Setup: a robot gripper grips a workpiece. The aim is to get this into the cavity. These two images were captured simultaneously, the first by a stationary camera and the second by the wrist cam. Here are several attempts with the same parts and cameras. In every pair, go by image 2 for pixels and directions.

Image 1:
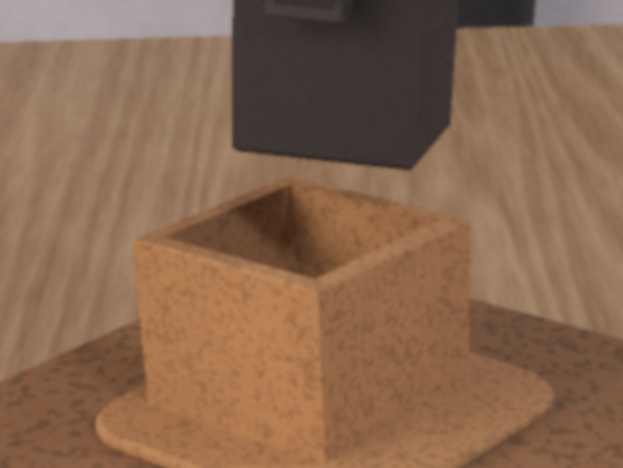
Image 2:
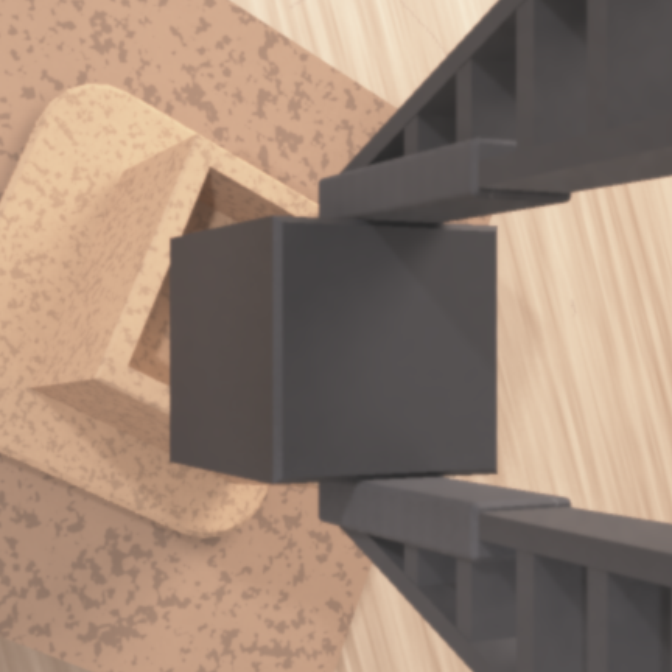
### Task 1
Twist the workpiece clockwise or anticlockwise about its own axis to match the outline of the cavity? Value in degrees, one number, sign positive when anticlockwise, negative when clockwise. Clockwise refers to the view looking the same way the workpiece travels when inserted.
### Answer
-25

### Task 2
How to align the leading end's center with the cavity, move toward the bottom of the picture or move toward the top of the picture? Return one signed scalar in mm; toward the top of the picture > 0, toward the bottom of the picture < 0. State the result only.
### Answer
4.9

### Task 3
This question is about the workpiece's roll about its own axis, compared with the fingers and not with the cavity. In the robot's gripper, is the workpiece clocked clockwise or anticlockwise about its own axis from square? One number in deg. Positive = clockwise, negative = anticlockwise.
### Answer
0

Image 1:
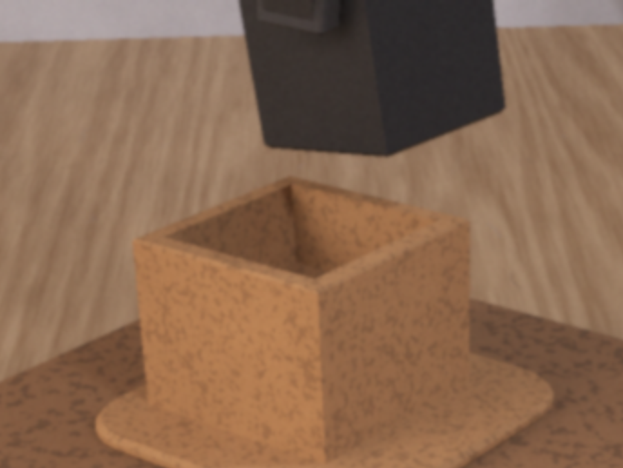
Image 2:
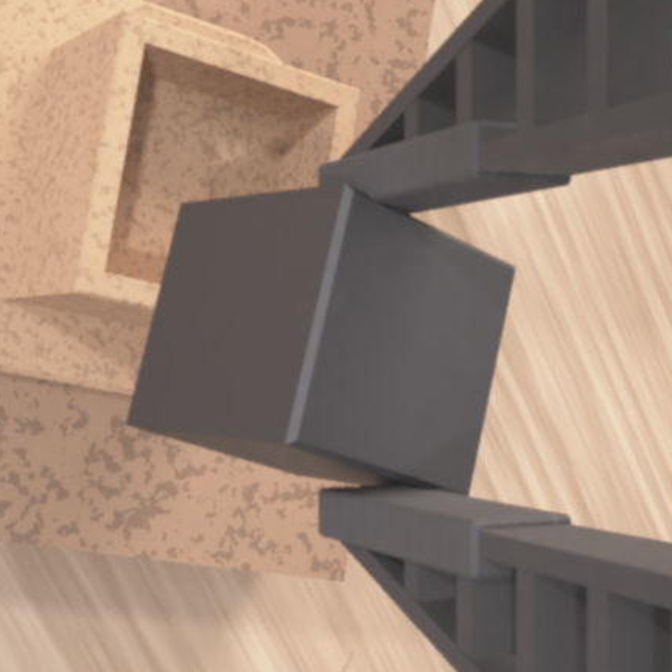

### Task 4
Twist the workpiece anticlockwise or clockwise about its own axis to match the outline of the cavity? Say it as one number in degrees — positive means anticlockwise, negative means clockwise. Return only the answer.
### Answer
5

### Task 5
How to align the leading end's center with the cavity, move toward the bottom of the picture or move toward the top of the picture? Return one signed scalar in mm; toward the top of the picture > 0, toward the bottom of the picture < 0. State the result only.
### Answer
20.4

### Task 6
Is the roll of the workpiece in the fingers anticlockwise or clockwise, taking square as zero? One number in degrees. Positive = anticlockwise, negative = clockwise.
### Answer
-16

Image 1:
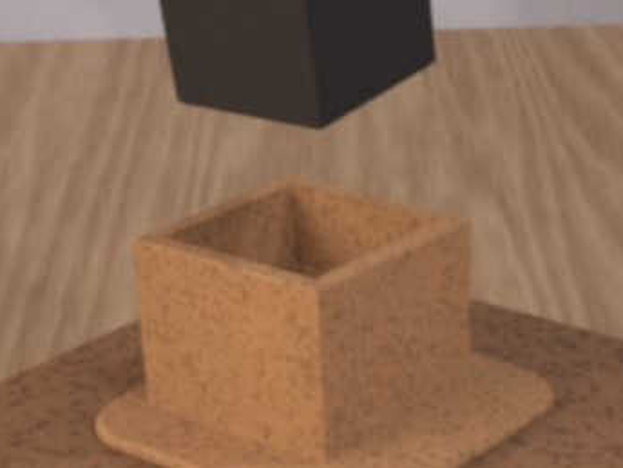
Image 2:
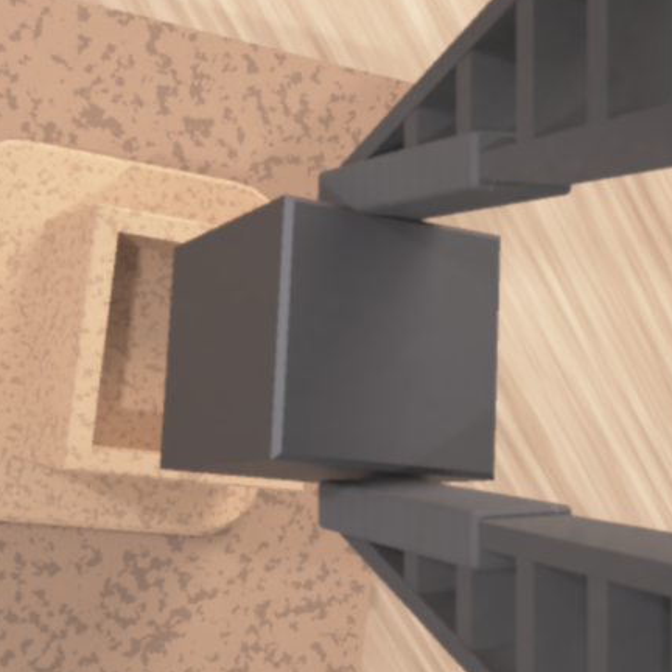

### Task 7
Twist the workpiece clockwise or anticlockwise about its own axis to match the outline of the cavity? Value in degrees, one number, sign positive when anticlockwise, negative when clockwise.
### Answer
-1

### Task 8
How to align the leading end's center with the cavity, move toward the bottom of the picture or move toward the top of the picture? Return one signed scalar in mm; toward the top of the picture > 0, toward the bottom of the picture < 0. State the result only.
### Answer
2.1

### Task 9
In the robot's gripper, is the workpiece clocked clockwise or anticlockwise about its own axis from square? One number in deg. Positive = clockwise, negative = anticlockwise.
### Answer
7

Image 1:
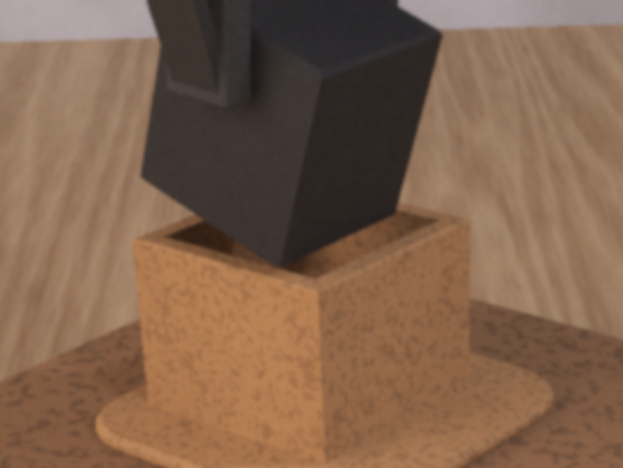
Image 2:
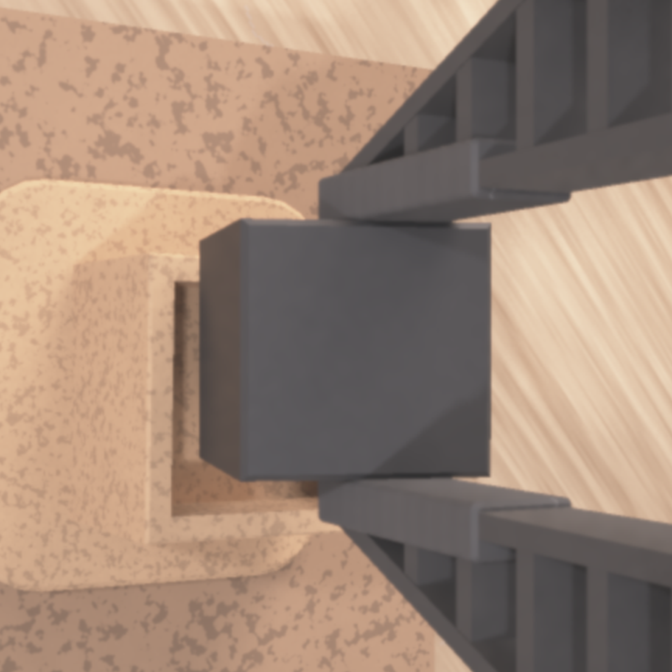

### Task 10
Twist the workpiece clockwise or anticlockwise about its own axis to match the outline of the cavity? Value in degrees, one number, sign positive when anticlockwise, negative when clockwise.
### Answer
-1

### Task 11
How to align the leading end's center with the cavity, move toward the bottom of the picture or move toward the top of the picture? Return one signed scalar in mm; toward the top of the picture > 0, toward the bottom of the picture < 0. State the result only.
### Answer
-6.5

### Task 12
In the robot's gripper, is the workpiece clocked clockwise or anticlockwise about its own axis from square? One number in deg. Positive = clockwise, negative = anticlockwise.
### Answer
0

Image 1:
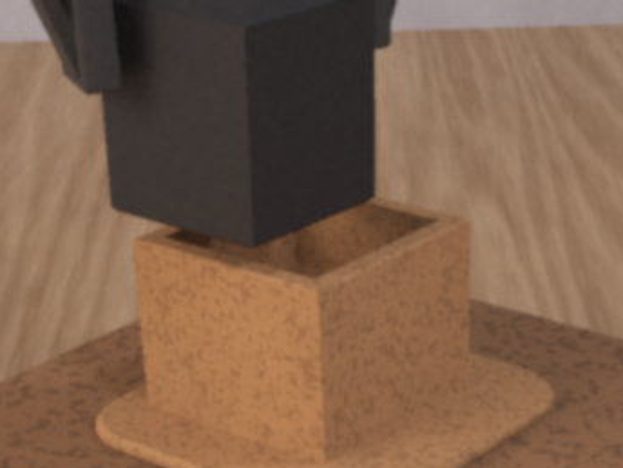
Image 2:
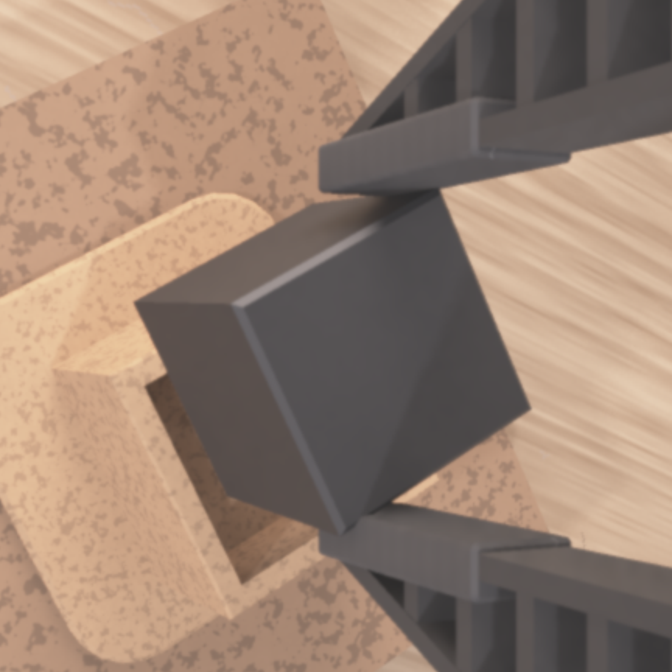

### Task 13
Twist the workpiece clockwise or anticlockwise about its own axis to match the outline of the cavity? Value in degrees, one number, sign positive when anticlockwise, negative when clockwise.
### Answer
0

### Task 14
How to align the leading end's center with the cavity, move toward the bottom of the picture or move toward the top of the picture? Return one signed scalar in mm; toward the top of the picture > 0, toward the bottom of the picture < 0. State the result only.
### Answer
-10.5

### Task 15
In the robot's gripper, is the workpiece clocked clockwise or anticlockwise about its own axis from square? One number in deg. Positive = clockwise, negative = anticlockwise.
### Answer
-28
